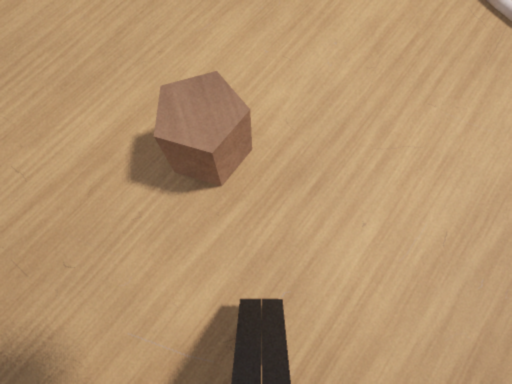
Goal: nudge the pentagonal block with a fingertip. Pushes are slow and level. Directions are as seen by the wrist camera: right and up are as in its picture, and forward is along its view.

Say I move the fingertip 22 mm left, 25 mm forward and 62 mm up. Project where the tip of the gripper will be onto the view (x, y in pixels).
(212, 154)

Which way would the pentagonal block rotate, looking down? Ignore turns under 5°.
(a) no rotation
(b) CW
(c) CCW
a
